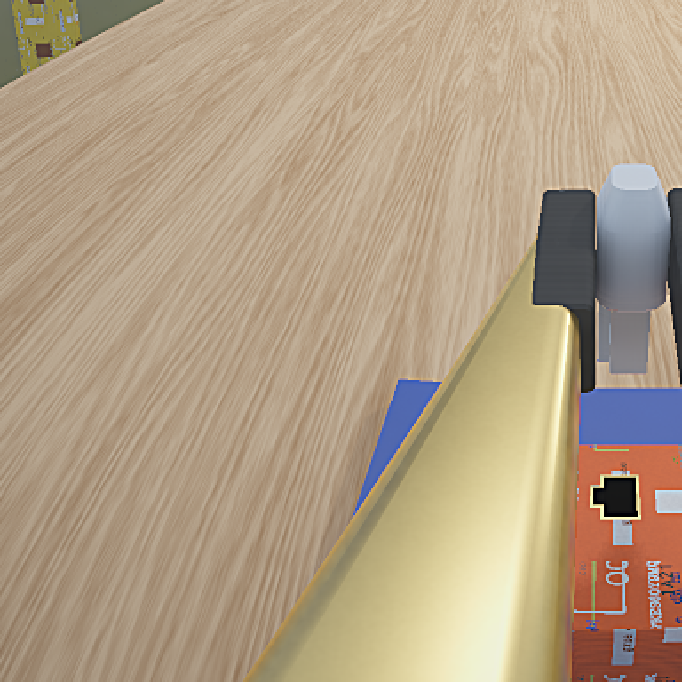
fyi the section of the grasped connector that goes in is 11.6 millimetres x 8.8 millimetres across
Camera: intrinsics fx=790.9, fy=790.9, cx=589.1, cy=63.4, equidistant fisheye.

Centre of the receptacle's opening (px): [620, 496]
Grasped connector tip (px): [627, 354]
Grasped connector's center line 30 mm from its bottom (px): [633, 210]
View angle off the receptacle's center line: 42.1°
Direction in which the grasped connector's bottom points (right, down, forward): [-0.01, 0.96, 0.28]
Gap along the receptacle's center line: 3.94 cm
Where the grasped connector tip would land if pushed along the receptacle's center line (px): [620, 497]
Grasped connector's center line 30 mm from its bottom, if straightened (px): [633, 210]
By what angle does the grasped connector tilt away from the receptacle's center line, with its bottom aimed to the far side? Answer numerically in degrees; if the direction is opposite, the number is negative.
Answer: 0.0
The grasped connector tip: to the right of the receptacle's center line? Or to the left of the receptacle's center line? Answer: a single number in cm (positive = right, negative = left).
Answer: 0.01
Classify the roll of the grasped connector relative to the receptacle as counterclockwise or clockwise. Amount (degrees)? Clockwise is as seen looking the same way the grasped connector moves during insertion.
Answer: 0.0°
